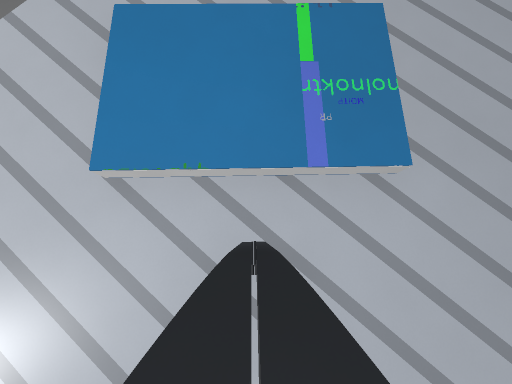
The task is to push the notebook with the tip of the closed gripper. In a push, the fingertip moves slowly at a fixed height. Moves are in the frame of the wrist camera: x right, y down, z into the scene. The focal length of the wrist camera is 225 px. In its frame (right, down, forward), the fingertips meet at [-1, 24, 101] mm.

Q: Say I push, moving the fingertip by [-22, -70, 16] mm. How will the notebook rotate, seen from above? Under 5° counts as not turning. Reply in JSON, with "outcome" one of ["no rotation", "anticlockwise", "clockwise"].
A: {"outcome": "clockwise"}

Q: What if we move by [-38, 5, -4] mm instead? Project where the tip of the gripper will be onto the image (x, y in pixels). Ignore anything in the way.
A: [165, 259]

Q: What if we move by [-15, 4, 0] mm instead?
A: [219, 254]
